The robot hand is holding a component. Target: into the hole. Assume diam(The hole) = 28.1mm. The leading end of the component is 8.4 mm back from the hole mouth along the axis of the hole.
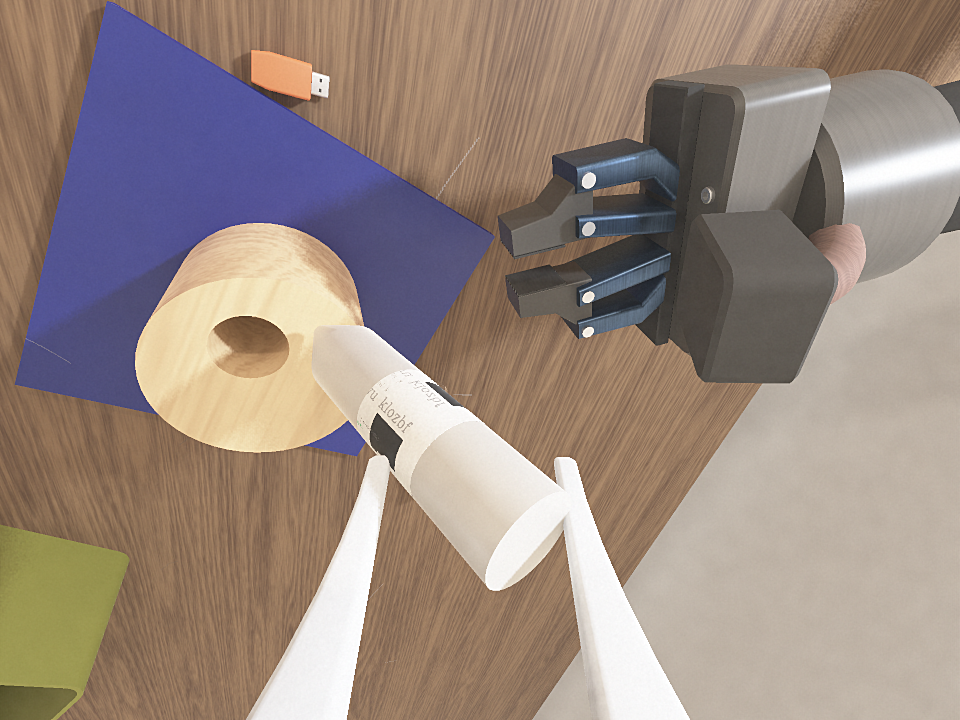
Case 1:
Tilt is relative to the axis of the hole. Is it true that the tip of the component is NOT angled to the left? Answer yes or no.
no

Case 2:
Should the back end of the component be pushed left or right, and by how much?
Left, 20.0°

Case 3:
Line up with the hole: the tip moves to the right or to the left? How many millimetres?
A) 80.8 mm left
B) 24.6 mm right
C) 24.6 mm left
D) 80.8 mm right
C

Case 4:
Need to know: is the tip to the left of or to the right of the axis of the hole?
right

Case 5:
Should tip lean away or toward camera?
toward

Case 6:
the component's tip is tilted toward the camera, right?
no

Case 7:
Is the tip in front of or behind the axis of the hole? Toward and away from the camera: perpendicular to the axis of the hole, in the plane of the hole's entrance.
in front

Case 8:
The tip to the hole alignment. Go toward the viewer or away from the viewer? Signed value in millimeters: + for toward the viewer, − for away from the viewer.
-14.3

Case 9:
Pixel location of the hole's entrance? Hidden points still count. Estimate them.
[249, 348]

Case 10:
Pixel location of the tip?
[321, 332]

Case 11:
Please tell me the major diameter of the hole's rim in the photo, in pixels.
83

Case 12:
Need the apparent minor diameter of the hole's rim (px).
62

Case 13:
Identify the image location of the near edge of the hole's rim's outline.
[250, 316]

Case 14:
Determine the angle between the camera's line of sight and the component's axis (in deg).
32.8

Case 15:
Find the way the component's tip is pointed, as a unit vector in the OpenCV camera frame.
[-0.63, -0.44, 0.64]

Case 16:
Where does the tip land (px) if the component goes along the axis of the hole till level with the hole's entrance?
[321, 322]
